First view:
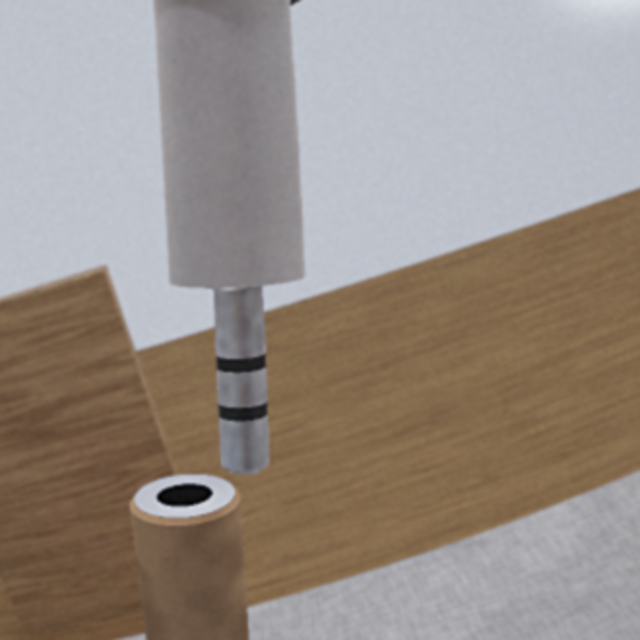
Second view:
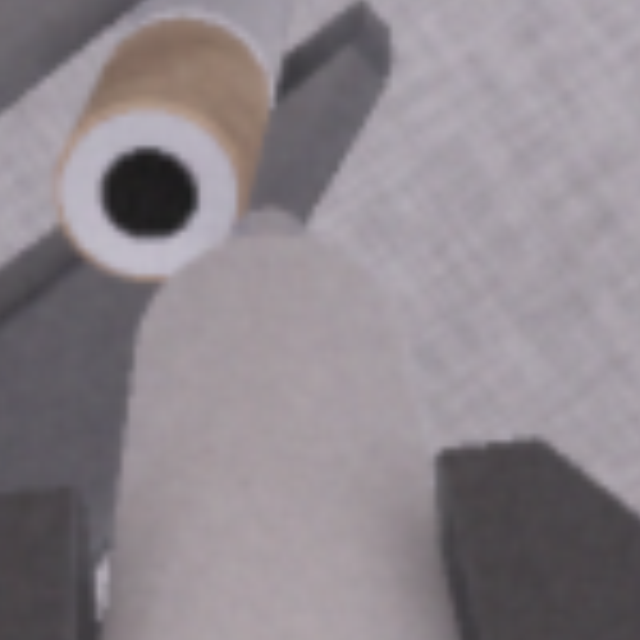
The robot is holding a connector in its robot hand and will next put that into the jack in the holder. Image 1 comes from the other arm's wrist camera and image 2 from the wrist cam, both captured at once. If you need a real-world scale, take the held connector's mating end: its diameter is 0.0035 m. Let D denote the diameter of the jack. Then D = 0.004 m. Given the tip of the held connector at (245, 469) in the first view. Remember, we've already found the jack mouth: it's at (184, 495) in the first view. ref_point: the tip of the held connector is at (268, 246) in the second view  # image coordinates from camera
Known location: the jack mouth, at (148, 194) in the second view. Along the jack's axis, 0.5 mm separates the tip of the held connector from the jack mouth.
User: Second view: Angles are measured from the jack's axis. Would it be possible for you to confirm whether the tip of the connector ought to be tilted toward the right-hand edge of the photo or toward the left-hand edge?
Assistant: It ought to be tilted toward the right-hand edge.
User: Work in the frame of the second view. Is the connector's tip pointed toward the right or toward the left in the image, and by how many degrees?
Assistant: Toward the left, 3.6°
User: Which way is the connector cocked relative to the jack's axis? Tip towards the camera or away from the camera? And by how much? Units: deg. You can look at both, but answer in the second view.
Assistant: away, 1.8°
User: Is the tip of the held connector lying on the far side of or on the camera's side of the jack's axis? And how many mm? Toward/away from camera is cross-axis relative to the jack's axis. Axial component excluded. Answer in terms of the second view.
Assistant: far side, 1 mm
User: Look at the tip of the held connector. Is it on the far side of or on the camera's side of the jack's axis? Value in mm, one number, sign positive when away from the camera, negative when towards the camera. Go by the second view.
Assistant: 1
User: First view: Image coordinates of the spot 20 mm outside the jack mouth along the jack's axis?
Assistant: (158, 211)
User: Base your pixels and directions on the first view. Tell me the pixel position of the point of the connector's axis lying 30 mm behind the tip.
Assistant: (224, 49)
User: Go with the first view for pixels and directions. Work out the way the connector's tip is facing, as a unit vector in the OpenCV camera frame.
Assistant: [0.06, 0.99, 0.08]
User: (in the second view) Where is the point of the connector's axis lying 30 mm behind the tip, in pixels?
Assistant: (276, 535)
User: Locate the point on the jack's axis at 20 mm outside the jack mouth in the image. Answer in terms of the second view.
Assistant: (86, 363)
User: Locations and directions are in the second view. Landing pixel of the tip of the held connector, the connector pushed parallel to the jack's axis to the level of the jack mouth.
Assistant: (269, 242)
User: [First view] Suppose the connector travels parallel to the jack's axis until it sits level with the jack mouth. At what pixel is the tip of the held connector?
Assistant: (245, 475)
